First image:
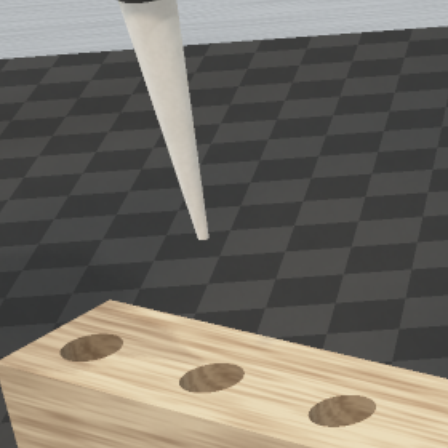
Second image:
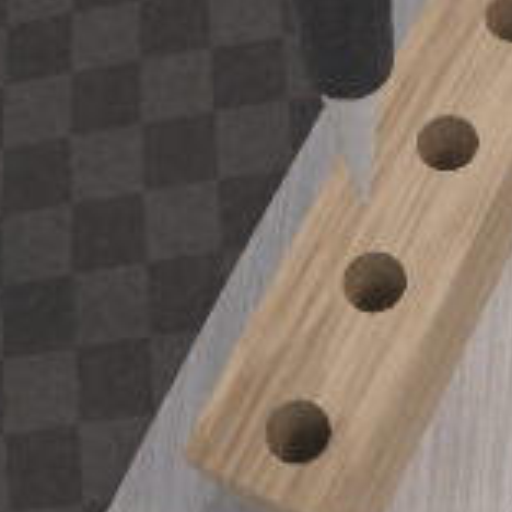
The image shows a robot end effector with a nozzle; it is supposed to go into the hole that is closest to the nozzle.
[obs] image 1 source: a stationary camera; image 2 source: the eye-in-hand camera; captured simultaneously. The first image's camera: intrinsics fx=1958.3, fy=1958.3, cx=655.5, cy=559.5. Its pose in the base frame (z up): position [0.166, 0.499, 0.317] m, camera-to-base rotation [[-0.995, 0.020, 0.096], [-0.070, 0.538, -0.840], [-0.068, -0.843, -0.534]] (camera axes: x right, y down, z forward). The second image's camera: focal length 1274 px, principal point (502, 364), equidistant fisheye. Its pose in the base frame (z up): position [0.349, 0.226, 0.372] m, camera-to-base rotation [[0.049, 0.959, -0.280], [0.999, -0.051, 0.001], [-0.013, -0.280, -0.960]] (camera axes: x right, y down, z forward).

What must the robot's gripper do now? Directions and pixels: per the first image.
Tilt the nozzle's top 3.6° away from the camera, pivoting on its leading end. Move the nozzle 3.4 mm left and 2.4 mm away from the camera. Then push it straight in.
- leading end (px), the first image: (203, 237)
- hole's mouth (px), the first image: (211, 377)
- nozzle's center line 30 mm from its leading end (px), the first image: (162, 63)
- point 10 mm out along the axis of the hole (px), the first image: (200, 325)
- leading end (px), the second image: (363, 198)
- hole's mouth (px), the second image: (374, 282)
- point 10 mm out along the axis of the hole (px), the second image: (367, 261)
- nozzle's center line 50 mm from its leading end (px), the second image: (344, 27)
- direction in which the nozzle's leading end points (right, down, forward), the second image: [-0.05, 0.28, 0.96]
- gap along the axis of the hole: 26.2 mm
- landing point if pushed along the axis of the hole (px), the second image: (380, 259)
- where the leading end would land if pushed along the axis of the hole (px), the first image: (232, 380)

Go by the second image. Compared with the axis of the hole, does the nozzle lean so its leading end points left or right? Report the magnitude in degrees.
left, 3.7°

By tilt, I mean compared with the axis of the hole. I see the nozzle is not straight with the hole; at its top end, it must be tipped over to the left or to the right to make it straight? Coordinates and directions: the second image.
It must be tipped to the left.

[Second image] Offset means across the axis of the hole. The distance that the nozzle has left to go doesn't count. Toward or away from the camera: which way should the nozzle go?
Toward the camera
